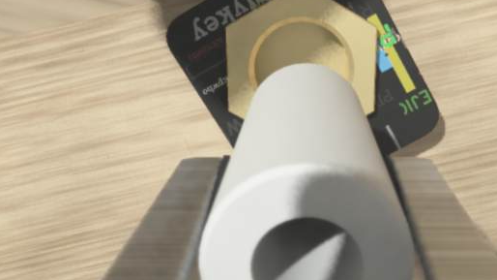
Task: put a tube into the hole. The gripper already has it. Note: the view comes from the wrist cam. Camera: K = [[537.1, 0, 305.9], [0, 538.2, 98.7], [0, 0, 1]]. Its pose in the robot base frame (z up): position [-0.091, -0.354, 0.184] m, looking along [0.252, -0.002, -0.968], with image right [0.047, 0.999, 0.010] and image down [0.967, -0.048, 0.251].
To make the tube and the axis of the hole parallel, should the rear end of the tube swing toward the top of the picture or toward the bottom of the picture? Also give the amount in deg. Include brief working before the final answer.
Tip at (305, 119)
50 mm back along its center line: (306, 224)
If it were straight, that would be at (309, 223)
The difference has a component of 1.8 px toward the bottom of the picture
At about 6.54 px/mm, that's 1.8 / 6.54 = 0.3 mm
Its rear end leans asin(0.3 / 50) = 0° that way
Answer: 0 degrees

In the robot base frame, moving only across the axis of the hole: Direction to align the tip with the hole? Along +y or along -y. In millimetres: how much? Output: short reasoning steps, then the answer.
Move right ≈ -0.9 mm, along [0.05, 1.00, 0.00]
Move toward the bottom of the picture ≈ -2.4 mm, along [1.00, -0.05, 0.00]
y: -0.9 × 1.0 + -2.4 × -0.05 = -0.8 mm
Answer: 0.8 mm -y

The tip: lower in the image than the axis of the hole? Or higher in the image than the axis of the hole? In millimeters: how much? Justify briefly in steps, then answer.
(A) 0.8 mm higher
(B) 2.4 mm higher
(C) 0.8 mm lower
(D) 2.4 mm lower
Tip at (305, 119), hole at (301, 70)
Gap along the axis ≈ 44.8 mm
Pushed straight in, it lands at (304, 77)
Its miss has a component of 7.7 px toward the bottom of the picture
Scale that way ≈ 3.17 px/mm
Offset = 7.7 / 3.17 = 2.4 mm
Answer: D

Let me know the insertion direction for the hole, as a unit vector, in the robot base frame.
[0.00, 0.00, -1.00]

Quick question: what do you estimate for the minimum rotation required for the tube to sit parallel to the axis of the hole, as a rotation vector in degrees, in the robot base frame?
[0, 0, 0]

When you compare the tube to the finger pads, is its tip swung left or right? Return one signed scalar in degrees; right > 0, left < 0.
0
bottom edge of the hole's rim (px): (301, 116)
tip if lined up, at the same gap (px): (302, 109)
